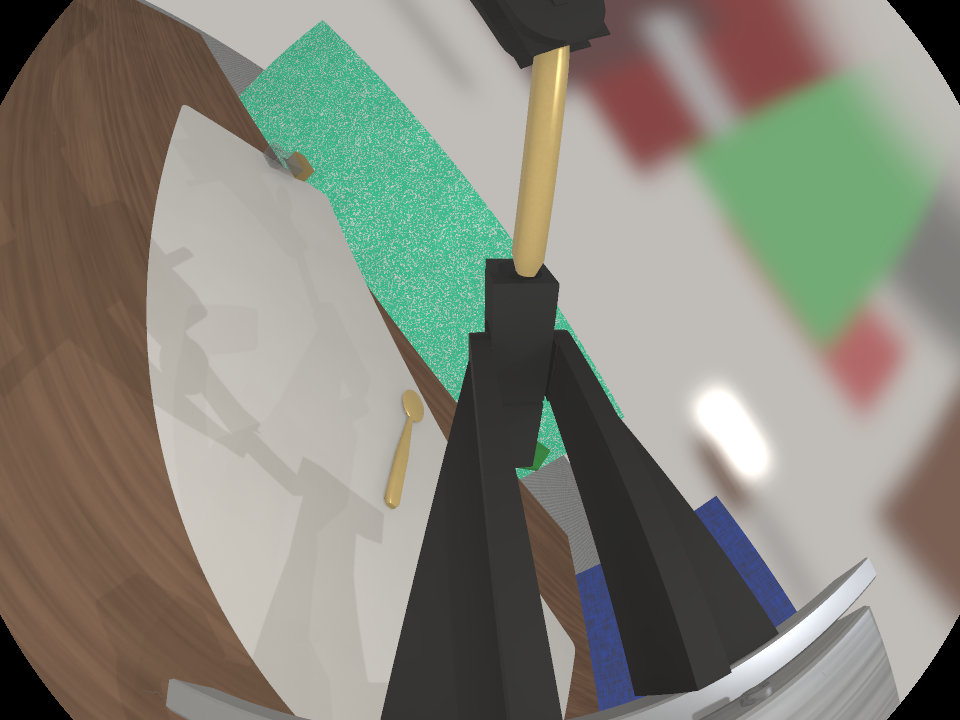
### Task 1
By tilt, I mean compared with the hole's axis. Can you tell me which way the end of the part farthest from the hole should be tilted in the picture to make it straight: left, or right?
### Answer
Left

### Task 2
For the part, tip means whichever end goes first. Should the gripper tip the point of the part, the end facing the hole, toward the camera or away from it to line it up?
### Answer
Away from it

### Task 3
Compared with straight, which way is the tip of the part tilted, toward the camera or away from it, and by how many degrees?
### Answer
Toward the camera, 4°

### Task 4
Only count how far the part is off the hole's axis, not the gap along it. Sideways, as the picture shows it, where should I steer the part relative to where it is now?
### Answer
Further left

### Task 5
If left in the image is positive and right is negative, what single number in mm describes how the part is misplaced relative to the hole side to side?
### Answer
-1.5 mm

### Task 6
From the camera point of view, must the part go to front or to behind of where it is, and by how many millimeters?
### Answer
To behind, 9.1 mm

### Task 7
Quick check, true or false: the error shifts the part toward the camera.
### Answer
True

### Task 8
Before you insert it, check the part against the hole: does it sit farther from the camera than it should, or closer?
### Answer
Closer
